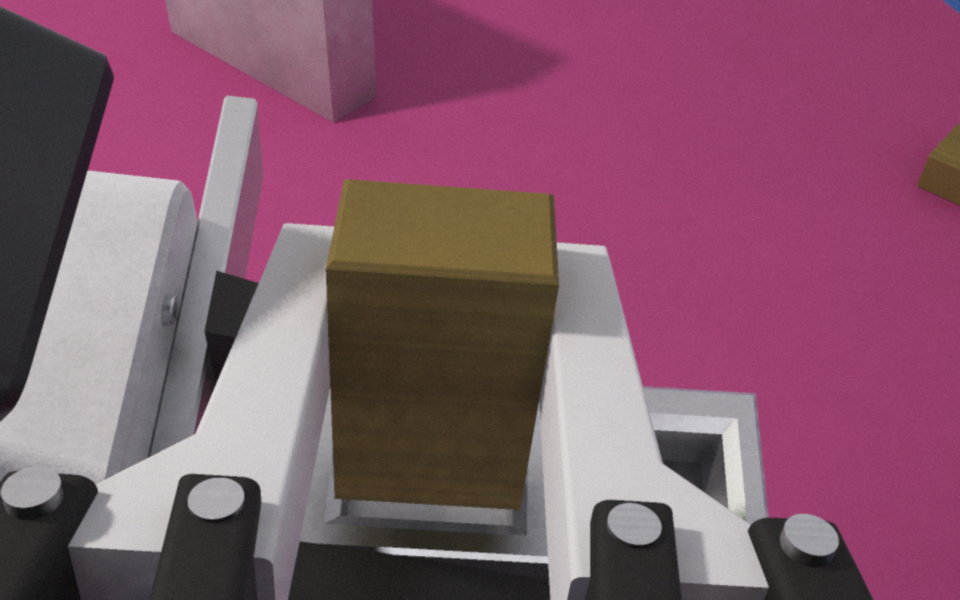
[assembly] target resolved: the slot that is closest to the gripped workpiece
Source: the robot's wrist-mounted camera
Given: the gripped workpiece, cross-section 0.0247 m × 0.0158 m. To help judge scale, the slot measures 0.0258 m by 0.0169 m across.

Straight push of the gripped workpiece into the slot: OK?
No. Swing the gripped workpiece's rear end 17.7° closer to the camera, pivoting on its tip. Move the gripped workpiece 4 mm farther from the camera. Then push it straight in.
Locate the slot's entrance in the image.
(430, 462)
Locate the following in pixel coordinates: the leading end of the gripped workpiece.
(430, 460)
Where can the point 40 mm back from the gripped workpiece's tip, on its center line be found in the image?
(445, 238)
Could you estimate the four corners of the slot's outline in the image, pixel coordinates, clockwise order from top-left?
(351, 405), (516, 416), (513, 521), (339, 511)
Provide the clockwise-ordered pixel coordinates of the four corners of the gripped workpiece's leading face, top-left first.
(352, 415), (513, 426), (514, 508), (340, 497)
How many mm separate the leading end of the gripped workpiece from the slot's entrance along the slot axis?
13 mm
